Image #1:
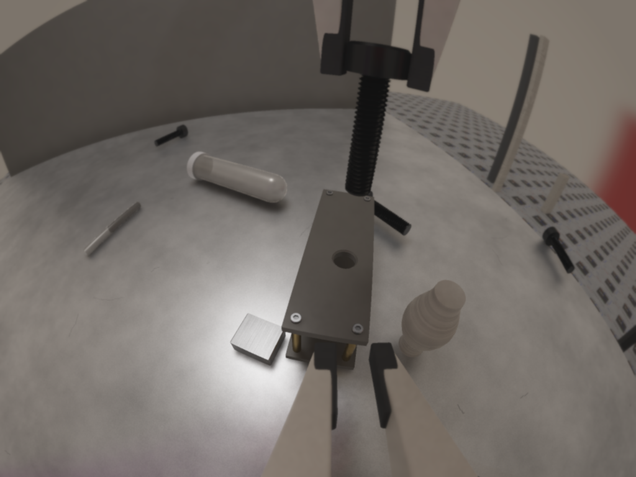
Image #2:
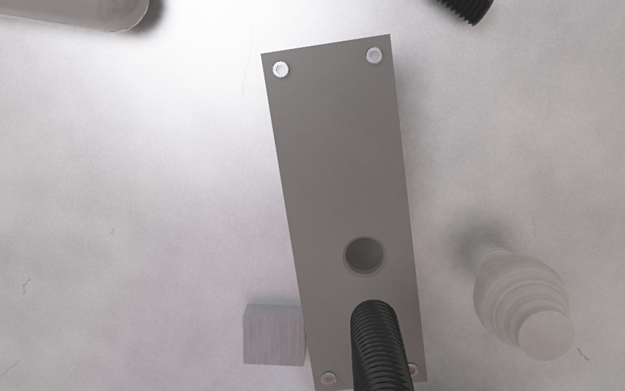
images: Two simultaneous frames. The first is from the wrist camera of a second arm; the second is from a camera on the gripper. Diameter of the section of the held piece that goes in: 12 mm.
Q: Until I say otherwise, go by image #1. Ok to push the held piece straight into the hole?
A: Yes. It's lined up and straight, so slide it straight in.

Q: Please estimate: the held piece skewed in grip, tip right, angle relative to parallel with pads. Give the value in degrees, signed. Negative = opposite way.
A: 0
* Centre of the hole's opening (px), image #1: (344, 258)
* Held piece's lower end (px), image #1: (357, 189)
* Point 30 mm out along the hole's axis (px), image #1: (352, 216)
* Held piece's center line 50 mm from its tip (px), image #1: (375, 75)
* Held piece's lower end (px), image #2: (373, 320)
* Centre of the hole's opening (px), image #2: (364, 257)
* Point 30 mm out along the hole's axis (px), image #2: (369, 295)
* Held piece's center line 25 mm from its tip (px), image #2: (381, 376)
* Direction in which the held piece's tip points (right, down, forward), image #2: [0.04, -0.24, 0.97]
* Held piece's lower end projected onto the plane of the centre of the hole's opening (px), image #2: (364, 256)
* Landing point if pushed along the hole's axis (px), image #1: (345, 258)

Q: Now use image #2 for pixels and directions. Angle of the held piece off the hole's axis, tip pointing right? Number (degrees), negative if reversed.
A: 0
